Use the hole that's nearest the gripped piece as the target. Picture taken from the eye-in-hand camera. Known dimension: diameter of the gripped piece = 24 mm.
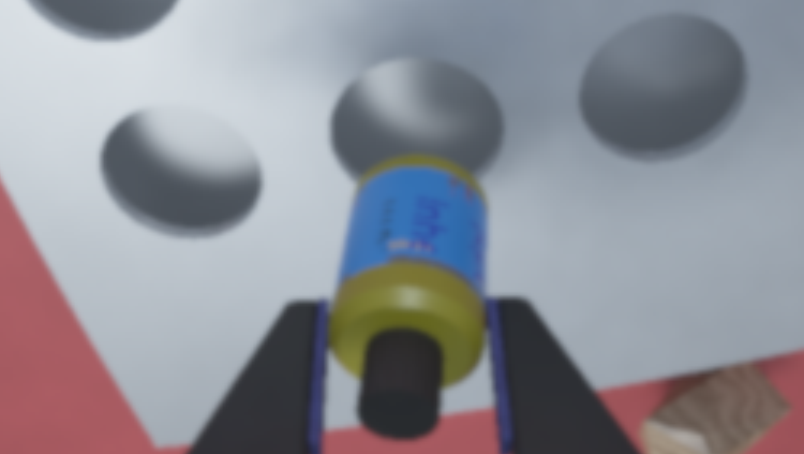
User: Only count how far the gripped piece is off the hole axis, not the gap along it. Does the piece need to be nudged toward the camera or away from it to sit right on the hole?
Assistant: Toward it
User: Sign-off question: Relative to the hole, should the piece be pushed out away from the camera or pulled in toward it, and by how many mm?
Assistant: In toward the camera, 7 mm
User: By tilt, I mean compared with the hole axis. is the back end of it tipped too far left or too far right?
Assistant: left
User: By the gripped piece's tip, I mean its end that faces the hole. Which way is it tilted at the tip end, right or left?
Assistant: right
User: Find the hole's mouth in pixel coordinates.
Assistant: [416, 134]
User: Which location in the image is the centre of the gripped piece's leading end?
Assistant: [420, 202]
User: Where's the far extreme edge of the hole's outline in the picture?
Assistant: [419, 202]
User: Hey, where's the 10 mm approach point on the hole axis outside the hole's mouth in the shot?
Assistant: [417, 167]
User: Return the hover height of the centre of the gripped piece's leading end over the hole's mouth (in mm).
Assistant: 12
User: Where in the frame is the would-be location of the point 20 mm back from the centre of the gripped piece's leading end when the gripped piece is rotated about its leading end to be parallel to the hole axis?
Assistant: [423, 280]
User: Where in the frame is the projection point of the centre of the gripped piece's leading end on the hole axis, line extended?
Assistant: [417, 172]
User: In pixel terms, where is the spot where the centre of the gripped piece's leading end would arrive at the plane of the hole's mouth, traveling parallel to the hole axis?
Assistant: [419, 164]
